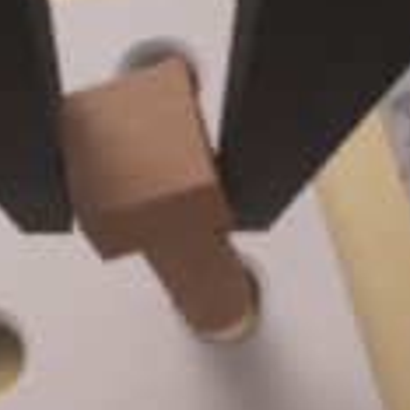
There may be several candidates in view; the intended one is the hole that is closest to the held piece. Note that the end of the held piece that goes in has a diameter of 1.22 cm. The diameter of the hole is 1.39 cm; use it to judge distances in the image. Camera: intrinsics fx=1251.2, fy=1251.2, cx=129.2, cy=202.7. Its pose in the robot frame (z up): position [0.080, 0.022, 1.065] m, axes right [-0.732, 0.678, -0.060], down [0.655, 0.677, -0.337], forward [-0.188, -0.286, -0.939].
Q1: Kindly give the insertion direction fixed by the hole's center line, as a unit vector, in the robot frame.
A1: [0.00, 0.00, -1.00]

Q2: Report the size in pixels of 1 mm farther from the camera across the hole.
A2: 5.9

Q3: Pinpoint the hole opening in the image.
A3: [220, 295]

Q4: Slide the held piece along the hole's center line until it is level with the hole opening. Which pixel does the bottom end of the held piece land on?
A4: [213, 300]

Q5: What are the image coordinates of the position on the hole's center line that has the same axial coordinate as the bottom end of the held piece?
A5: [220, 290]

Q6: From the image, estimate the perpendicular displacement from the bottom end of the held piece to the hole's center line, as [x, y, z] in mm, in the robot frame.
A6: [-1.4, 0.2, 0.0]

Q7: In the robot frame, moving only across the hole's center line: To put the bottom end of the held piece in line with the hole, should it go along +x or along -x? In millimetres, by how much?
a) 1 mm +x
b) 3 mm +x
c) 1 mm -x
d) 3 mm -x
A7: c

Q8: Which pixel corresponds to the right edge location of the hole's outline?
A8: [263, 296]

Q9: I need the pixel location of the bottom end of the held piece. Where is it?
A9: [213, 295]

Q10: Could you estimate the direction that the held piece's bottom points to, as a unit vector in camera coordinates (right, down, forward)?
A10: [0.21, 0.33, 0.92]

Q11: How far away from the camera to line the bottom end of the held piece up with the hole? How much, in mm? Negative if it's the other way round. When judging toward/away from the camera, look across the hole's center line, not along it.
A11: +1

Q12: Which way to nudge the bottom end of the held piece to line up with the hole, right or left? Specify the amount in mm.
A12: 1 mm right

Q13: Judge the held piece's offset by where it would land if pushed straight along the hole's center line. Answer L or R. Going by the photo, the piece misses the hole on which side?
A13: L

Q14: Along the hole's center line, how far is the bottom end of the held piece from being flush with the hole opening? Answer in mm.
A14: 3 mm
